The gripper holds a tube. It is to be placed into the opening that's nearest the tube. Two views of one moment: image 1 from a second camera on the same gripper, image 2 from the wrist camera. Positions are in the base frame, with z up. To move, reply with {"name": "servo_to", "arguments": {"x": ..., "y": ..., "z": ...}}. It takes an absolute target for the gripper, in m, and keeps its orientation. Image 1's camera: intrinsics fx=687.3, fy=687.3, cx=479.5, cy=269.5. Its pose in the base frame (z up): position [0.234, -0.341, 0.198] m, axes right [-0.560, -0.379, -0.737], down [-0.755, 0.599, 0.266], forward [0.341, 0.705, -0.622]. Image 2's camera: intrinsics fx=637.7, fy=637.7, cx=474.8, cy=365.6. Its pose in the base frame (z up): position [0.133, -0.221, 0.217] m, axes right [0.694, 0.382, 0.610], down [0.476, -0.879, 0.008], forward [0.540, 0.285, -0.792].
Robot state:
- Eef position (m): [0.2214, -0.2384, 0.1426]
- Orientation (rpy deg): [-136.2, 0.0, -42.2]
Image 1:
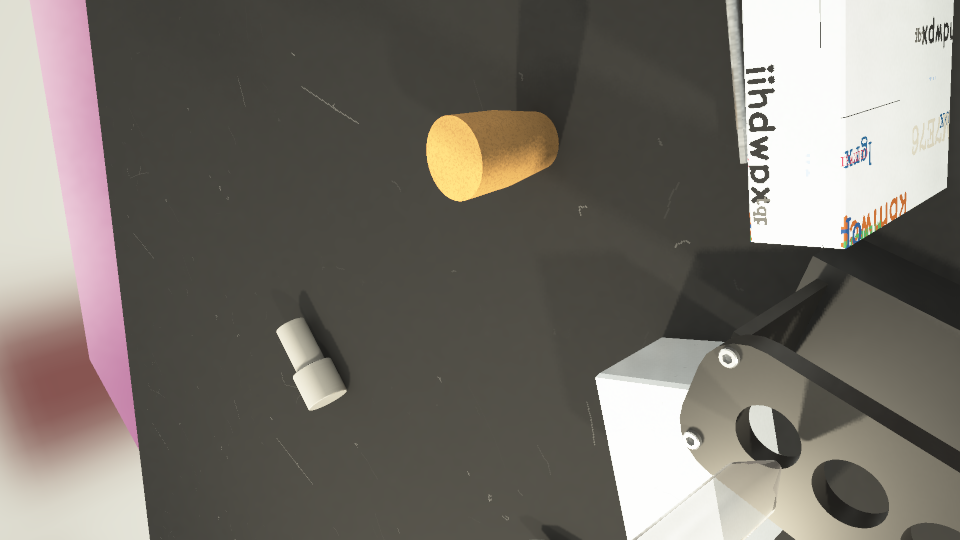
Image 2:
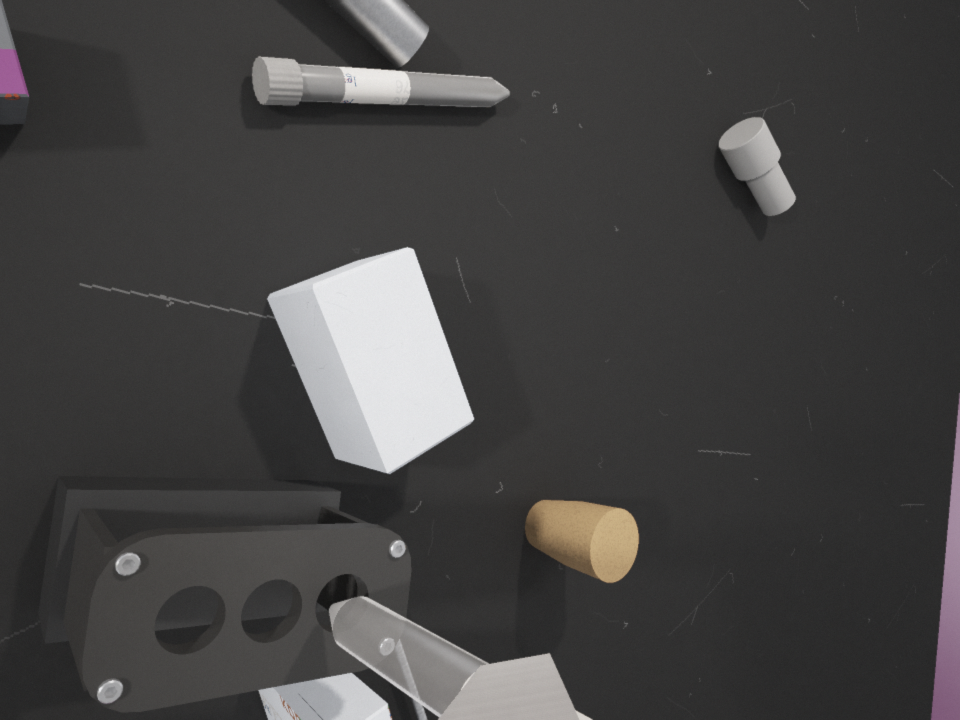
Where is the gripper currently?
[0.2214, -0.2384, 0.1426]
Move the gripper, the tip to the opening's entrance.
{"name": "servo_to", "arguments": {"x": 0.2263, "y": -0.2373, "z": 0.1369}}
